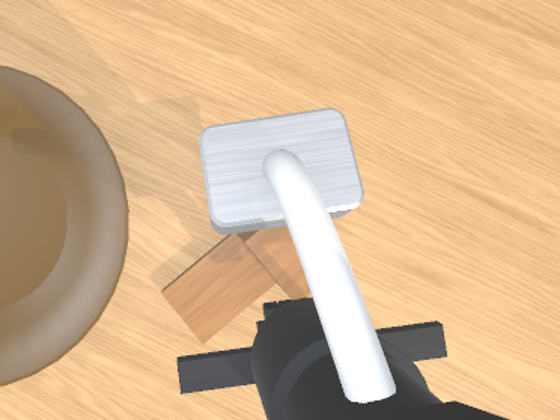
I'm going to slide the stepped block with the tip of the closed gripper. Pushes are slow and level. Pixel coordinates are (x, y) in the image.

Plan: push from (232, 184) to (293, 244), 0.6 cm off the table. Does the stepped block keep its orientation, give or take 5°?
No
